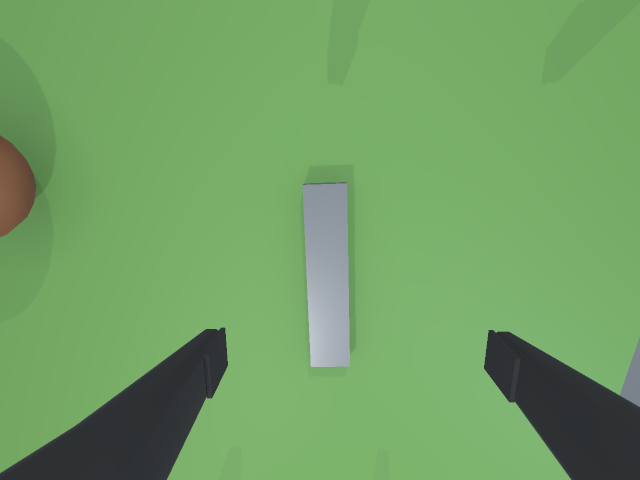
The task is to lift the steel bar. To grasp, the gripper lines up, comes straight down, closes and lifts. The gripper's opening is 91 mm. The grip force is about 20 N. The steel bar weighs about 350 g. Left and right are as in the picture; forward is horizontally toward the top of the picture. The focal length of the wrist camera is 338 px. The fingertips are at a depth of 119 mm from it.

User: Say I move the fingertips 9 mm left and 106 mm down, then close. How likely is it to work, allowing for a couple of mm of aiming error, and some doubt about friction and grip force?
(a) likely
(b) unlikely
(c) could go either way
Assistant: c
